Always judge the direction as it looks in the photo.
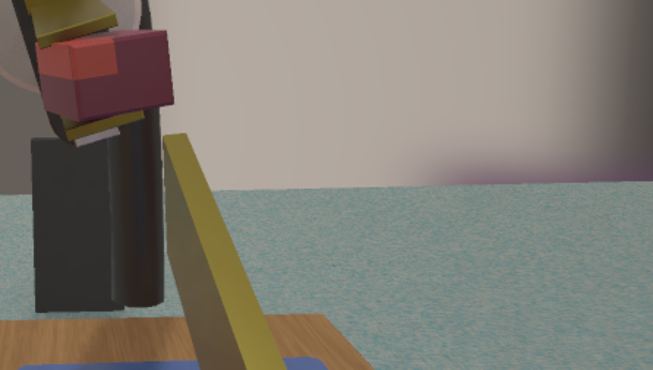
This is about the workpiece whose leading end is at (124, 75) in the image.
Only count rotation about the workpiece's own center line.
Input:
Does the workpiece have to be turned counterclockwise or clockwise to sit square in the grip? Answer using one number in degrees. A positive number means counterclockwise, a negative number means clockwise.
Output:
11
